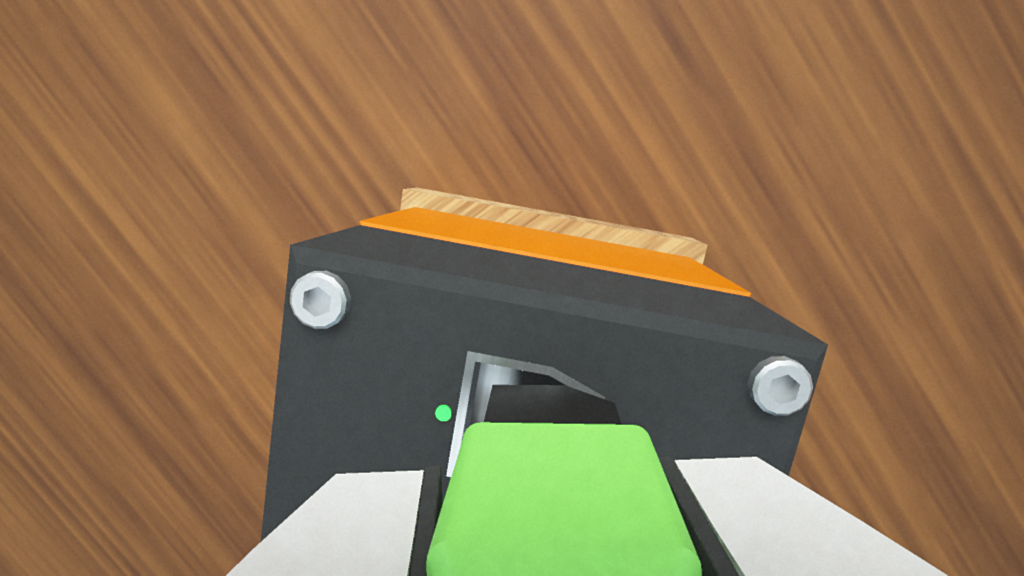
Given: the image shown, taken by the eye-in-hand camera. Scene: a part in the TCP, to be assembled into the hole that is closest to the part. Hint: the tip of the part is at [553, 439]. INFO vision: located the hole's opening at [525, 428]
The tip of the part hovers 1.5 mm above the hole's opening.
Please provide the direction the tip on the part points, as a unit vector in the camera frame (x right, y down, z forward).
[0.05, -0.20, 0.98]
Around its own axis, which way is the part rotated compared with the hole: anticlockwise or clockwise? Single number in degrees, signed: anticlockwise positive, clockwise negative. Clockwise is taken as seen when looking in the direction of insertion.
10
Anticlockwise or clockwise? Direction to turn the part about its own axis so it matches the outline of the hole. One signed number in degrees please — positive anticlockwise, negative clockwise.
-10
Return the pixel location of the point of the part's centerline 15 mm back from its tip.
[555, 507]
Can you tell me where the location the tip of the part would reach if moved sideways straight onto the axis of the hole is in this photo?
[525, 433]
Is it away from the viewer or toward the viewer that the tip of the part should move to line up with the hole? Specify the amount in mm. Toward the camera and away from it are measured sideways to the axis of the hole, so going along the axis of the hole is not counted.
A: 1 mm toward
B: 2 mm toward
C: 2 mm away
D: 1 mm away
A
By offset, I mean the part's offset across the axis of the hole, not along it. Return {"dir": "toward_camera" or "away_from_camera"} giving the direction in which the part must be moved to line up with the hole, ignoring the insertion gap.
{"dir": "toward_camera"}
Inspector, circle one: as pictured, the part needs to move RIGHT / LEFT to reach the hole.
Left
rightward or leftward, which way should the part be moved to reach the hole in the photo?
leftward
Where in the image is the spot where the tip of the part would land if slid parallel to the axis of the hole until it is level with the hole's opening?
[552, 433]
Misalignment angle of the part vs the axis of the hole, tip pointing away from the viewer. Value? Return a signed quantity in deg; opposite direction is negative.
0
